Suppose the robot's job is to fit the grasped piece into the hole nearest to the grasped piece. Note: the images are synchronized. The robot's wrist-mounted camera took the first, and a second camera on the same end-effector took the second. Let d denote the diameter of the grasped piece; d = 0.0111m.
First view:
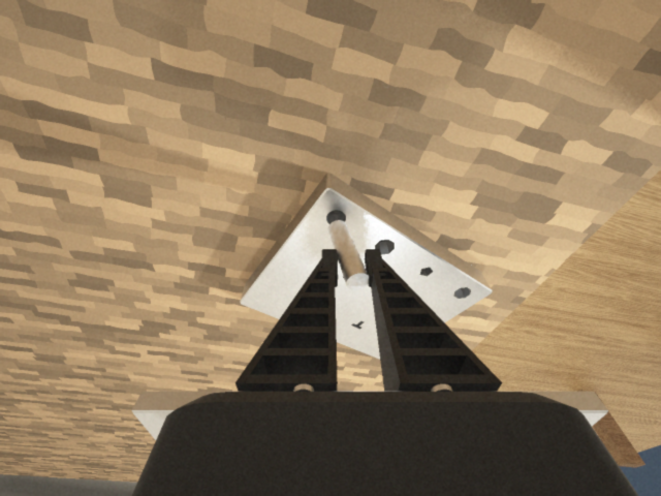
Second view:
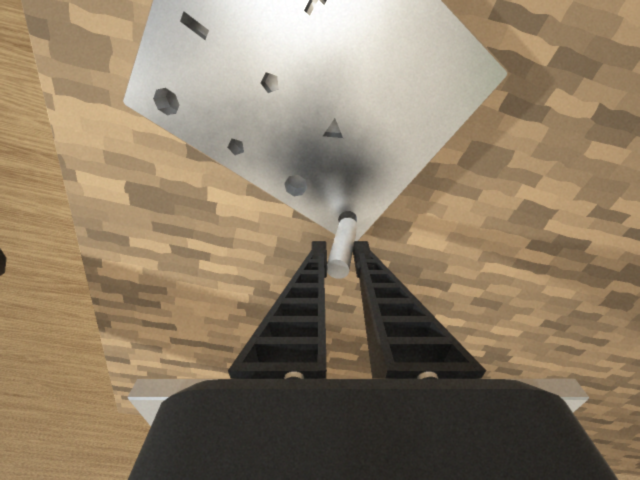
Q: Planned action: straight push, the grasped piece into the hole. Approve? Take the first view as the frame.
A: Not yet. Swing the grasped piece's back end 12° to the left, pivoting on its tip. Shift the grasped piece 0.6 mm to the left. Then push it straight in.
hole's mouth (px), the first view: (336, 218)
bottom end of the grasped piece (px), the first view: (337, 228)
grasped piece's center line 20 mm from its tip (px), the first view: (345, 250)
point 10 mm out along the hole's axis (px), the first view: (336, 228)
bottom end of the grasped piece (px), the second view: (348, 226)
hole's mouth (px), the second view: (347, 219)
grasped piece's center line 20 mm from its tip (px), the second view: (343, 243)
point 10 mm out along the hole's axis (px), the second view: (349, 227)
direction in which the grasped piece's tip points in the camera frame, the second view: [0.20, -0.51, 0.83]
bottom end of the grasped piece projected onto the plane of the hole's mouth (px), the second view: (346, 218)
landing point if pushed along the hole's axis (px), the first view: (337, 219)
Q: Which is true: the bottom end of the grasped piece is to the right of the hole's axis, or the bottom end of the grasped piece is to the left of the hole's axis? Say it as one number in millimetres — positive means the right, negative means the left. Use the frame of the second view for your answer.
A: -0.5
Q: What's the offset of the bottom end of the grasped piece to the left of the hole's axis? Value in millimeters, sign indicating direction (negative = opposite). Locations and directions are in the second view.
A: 0.5
